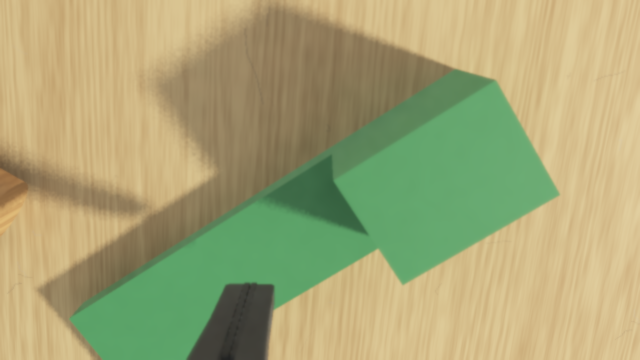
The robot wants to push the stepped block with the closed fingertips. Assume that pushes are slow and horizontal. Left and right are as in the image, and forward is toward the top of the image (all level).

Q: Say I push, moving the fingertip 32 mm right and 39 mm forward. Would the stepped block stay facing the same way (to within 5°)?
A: No.

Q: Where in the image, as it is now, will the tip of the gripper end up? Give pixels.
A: (382, 137)

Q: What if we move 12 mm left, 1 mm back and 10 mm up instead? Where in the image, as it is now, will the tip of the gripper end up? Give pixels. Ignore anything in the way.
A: (192, 313)
